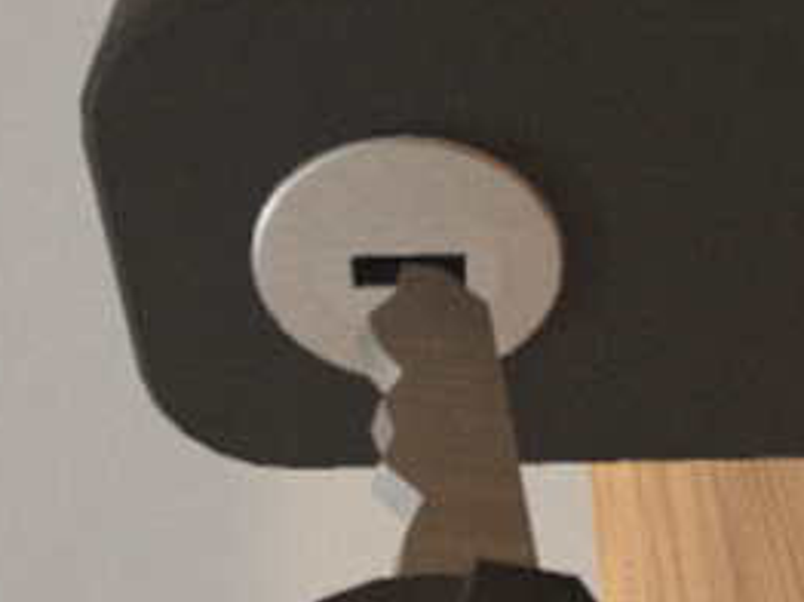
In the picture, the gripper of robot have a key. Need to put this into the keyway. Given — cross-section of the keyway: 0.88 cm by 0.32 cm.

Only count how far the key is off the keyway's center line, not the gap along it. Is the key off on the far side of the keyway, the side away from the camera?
No

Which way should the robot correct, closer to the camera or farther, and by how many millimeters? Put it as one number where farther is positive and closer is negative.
+8.9 mm

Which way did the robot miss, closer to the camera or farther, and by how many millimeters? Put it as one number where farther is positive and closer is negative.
-8.9 mm

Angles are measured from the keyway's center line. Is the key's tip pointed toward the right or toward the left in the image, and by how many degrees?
Toward the left, 7°

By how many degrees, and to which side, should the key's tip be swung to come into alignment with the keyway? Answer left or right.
7 degrees, right

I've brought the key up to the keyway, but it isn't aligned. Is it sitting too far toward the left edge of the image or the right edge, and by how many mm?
The right edge, 0.6 mm

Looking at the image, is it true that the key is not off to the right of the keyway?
No

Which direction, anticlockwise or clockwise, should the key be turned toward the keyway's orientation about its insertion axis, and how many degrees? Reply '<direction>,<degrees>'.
anticlockwise,17
